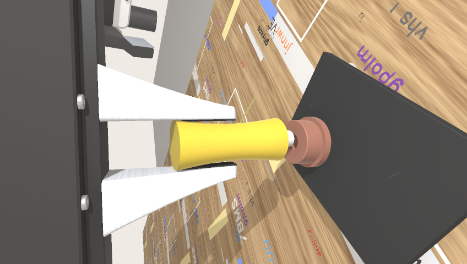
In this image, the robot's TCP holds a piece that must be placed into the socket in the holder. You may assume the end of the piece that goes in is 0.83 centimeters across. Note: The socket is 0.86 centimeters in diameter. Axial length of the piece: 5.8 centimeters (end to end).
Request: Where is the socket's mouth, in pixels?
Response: (292, 141)
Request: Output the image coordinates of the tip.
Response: (289, 138)
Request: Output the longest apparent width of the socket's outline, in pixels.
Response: 17
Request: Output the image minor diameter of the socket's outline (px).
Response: 11
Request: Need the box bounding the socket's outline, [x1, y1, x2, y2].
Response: [287, 133, 297, 150]
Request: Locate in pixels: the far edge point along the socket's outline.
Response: (287, 141)
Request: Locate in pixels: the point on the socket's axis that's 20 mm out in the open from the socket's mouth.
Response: (258, 141)
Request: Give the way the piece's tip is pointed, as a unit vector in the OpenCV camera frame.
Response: [0.90, -0.03, 0.43]
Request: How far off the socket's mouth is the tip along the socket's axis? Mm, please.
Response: 2 mm
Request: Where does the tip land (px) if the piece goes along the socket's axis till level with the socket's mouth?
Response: (291, 138)
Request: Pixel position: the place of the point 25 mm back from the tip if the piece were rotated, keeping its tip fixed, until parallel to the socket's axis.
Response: (245, 137)
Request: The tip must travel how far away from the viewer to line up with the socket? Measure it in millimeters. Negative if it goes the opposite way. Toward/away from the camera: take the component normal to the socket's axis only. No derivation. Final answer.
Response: 0
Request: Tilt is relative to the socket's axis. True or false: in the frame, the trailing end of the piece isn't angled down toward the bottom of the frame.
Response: False
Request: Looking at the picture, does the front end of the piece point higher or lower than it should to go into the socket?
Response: higher
